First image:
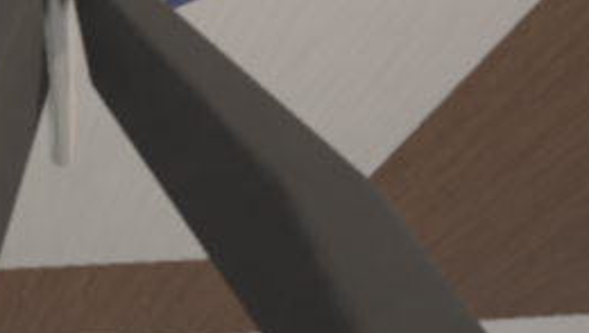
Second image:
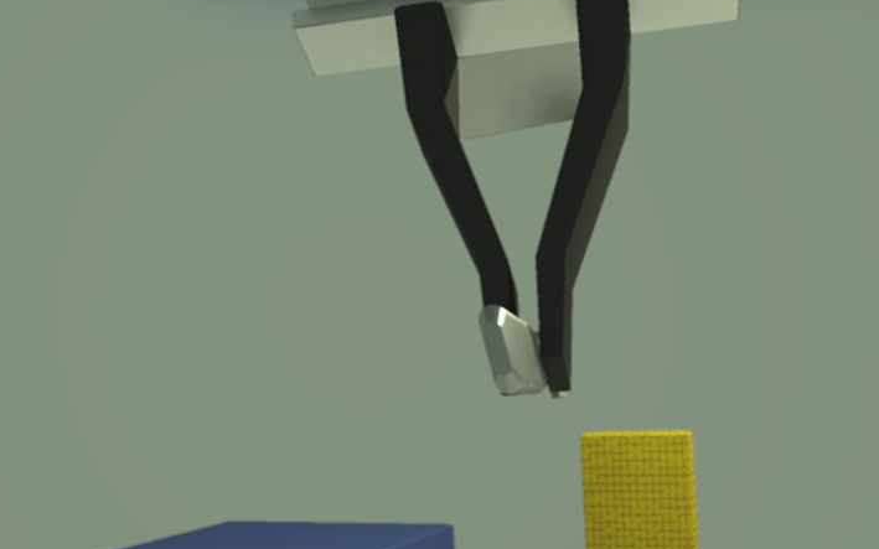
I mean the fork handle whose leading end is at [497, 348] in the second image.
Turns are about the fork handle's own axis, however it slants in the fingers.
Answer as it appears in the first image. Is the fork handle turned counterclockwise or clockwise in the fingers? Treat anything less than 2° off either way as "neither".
clockwise
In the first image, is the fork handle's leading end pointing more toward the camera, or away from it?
away
